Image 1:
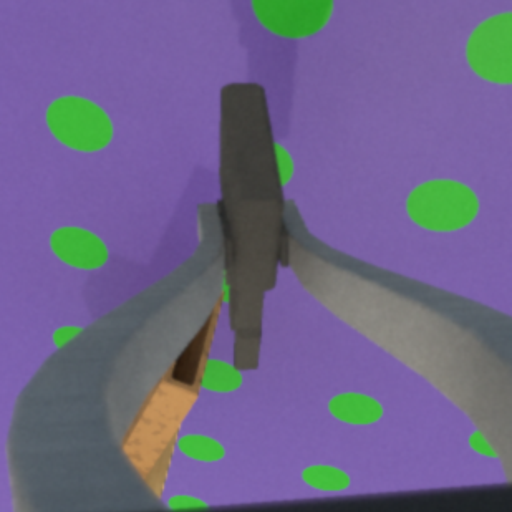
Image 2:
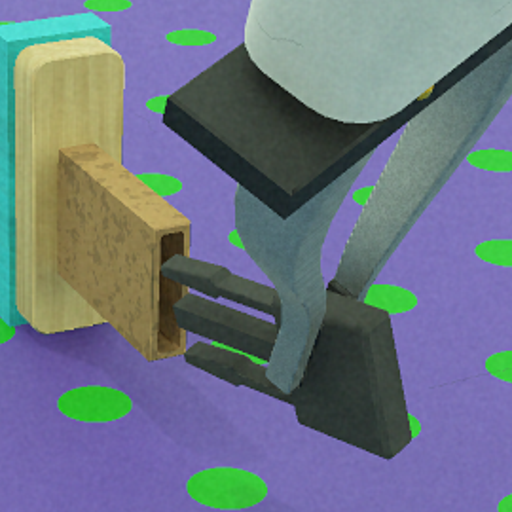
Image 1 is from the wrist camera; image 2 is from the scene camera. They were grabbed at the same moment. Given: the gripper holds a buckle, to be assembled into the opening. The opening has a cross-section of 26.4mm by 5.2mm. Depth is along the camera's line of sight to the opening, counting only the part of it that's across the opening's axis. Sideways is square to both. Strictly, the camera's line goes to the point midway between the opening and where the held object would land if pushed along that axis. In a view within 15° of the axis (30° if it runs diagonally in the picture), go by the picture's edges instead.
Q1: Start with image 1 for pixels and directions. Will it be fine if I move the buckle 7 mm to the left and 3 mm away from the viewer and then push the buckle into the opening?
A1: Not yet. Tilt the buckle's rear end 17 deg to the right and 8 deg away from the viewer, pivoting on its leading end. Turn it 16 deg clockwise, as seen from its rear end. Then make that move, and guide it straight in.
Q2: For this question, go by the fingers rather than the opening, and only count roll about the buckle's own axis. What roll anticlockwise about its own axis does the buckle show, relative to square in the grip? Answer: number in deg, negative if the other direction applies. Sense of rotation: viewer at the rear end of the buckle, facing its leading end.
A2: 0
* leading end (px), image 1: (240, 320)
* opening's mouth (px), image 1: (195, 333)
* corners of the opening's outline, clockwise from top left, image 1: (197, 285), (218, 293), (193, 387), (170, 378)
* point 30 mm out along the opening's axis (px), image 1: (243, 252)
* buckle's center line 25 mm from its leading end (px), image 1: (244, 242)
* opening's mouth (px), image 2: (170, 293)
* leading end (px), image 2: (181, 309)
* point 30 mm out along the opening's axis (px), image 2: (242, 357)
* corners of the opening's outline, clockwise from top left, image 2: (160, 235), (184, 230), (180, 349), (157, 354)
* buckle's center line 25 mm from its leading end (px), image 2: (279, 345)
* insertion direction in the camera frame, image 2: [-0.38, -0.44, 0.81]
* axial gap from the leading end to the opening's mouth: 16 mm
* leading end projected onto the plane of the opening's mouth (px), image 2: (145, 276)
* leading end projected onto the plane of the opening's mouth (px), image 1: (215, 360)
